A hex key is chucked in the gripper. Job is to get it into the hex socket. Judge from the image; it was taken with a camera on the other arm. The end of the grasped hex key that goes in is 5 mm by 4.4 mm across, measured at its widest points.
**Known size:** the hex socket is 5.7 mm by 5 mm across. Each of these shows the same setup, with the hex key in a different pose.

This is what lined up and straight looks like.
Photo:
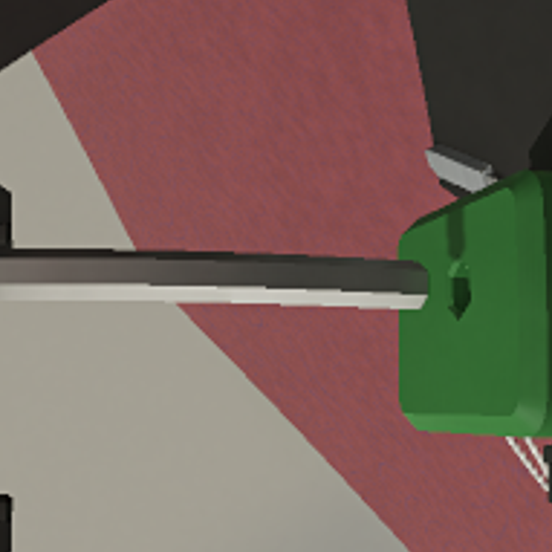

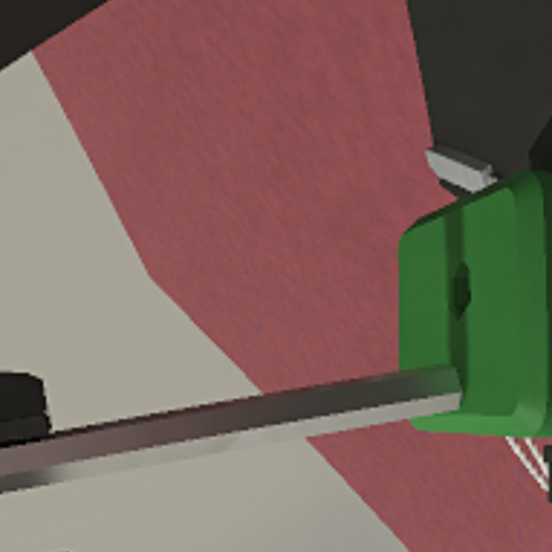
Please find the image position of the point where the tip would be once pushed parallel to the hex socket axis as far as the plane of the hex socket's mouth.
(458,385)
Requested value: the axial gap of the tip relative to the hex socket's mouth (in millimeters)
1 mm

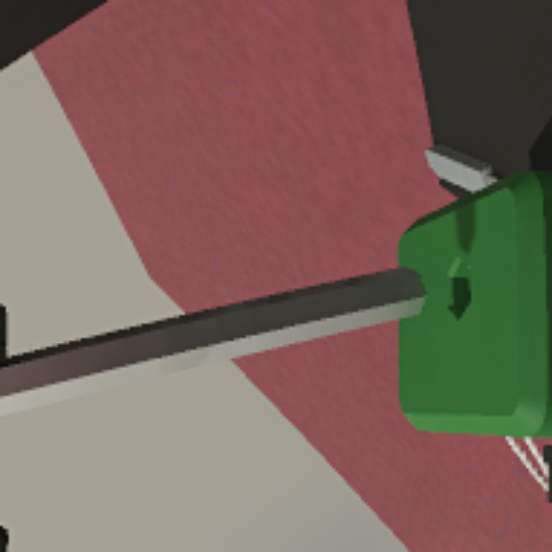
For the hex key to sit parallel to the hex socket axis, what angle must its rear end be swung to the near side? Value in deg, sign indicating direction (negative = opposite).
-8
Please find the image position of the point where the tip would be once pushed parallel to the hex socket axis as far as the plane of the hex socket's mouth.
(468,292)
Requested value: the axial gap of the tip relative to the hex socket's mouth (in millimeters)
6 mm

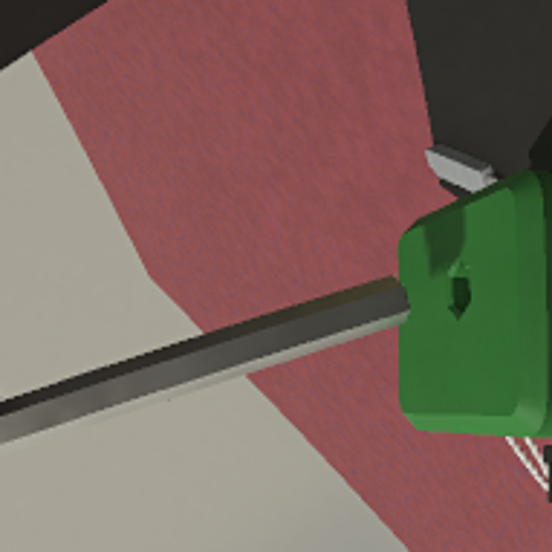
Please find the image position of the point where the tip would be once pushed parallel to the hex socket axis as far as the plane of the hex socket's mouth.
(459,301)
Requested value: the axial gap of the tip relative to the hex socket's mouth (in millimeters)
7 mm

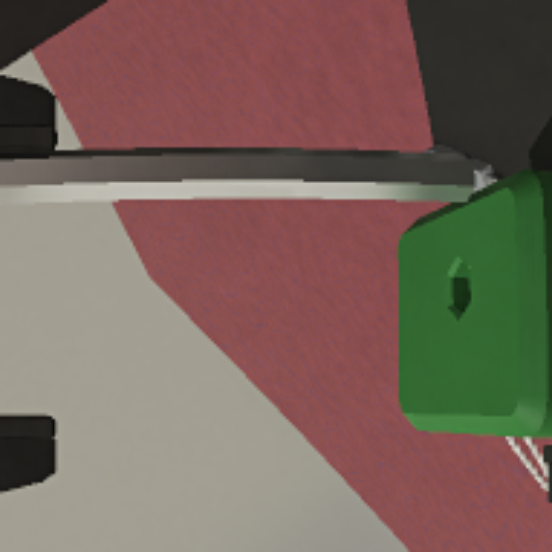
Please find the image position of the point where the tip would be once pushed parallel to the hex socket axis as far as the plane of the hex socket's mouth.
(469,178)
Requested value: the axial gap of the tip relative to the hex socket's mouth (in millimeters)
0 mm

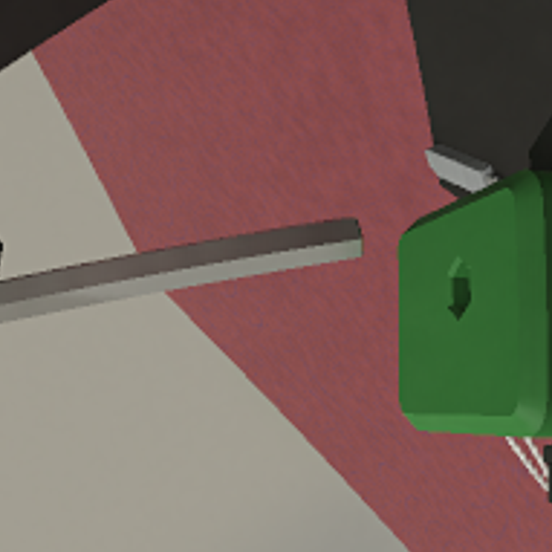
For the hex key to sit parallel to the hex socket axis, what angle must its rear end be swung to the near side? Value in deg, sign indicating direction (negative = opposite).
+5
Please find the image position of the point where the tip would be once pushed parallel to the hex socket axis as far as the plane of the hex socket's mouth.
(423,240)
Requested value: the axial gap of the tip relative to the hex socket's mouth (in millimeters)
8 mm

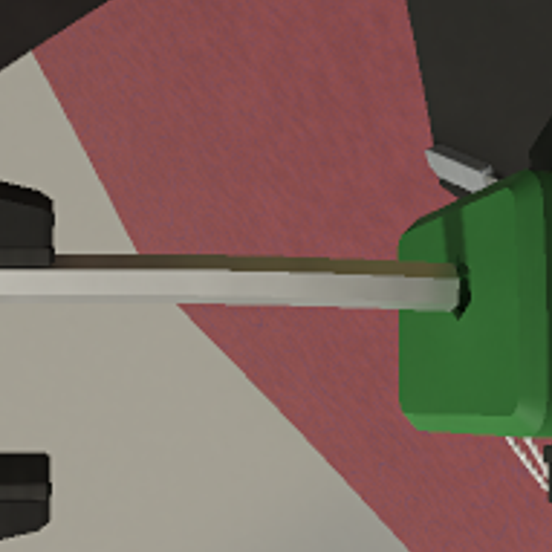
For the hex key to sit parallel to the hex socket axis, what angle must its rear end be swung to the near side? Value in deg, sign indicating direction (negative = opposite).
+6
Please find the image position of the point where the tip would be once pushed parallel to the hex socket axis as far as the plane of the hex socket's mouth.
(458,288)
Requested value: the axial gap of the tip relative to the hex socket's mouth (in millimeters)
0 mm

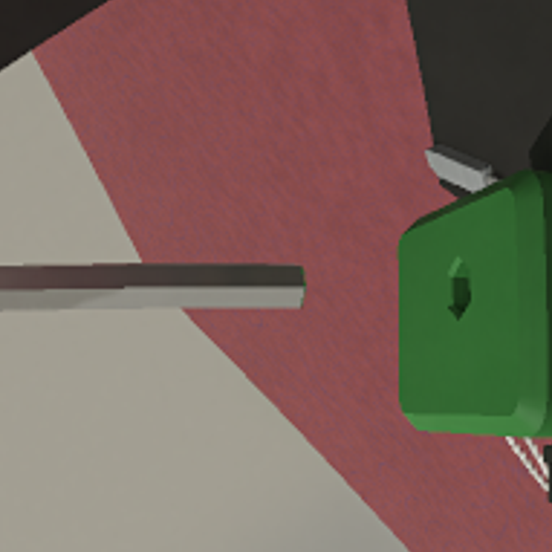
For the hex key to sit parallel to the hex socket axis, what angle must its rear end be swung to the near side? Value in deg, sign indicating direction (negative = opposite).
0
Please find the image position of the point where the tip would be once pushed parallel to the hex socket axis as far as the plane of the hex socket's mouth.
(444,292)
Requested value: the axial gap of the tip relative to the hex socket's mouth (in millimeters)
16 mm
